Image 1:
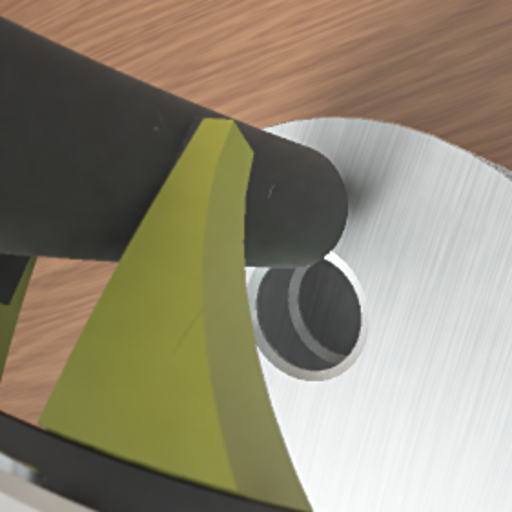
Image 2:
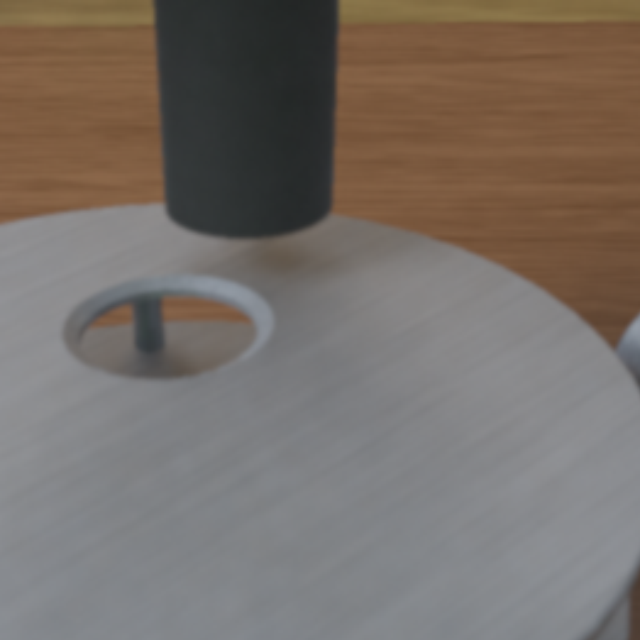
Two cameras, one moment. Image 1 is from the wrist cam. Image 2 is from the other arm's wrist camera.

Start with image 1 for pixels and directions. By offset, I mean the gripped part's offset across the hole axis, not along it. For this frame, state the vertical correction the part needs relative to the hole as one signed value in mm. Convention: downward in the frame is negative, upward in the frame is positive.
-21 mm

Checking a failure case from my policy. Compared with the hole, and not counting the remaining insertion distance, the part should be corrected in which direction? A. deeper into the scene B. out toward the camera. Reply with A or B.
A

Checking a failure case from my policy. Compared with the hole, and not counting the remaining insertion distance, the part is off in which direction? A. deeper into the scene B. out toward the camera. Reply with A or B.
B

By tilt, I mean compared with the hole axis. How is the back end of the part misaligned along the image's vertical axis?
Tilted up

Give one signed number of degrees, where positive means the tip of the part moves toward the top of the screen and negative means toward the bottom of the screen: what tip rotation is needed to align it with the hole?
1.6

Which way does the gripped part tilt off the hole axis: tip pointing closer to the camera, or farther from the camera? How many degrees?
0.4° farther

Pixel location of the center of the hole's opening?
[304, 312]

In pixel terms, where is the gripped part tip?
[293, 205]

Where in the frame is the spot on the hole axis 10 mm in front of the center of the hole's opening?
[282, 317]

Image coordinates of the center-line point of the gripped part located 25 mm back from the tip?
[228, 193]

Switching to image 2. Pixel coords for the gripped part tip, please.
[248, 204]

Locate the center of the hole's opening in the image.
[167, 324]

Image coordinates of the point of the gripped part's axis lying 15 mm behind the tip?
[247, 93]

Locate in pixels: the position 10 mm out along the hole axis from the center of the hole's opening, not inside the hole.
[161, 254]

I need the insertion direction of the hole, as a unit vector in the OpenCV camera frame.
[0.05, 0.75, 0.65]

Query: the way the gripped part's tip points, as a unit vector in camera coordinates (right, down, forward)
[0.04, 0.77, 0.64]

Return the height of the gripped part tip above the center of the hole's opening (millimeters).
8

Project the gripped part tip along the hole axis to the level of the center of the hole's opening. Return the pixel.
[250, 259]

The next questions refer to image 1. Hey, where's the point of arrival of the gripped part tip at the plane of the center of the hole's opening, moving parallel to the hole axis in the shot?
[310, 207]
